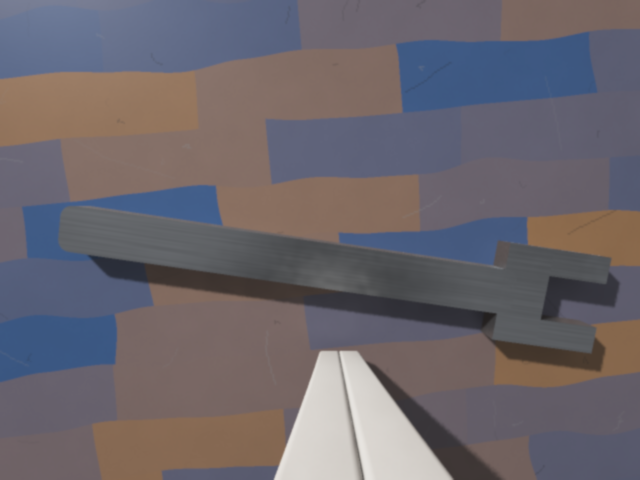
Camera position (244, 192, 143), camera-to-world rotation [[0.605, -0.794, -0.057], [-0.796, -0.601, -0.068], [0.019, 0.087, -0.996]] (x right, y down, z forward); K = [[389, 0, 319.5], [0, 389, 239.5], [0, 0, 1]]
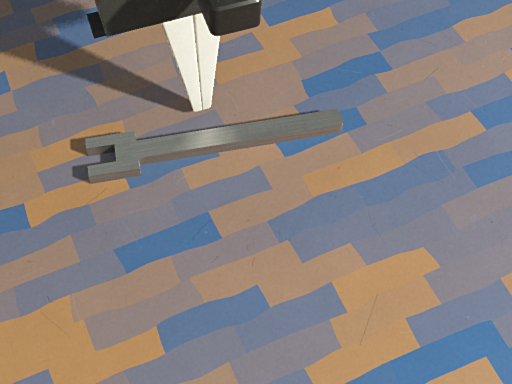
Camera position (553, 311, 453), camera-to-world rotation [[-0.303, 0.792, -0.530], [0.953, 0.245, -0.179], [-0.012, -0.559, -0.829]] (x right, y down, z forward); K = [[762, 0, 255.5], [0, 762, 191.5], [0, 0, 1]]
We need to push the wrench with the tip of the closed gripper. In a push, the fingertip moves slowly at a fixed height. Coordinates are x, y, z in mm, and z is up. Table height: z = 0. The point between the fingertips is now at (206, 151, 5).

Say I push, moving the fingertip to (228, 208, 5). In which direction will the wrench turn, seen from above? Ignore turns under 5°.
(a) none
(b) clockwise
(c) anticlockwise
b
